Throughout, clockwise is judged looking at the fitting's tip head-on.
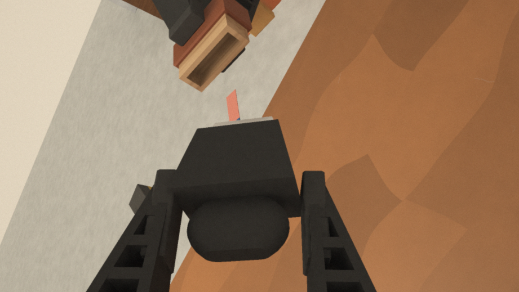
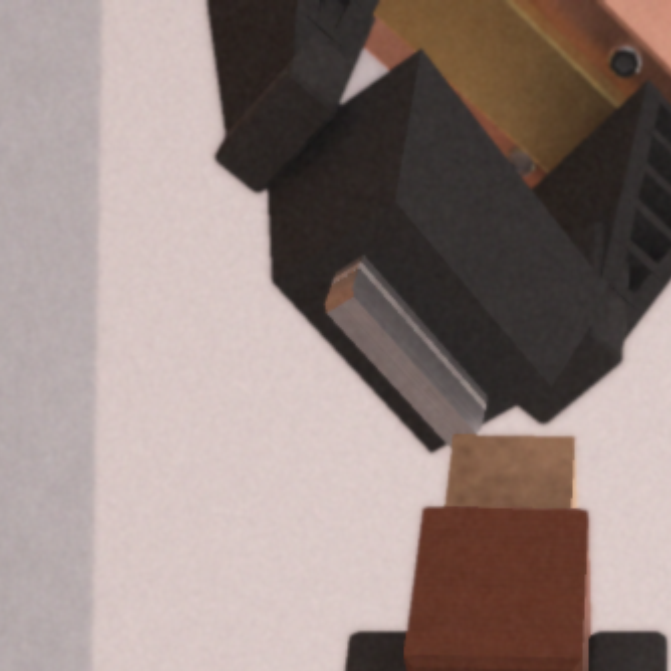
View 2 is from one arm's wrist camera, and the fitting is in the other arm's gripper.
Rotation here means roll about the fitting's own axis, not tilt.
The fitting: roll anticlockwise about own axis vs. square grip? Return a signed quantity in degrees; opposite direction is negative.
-11
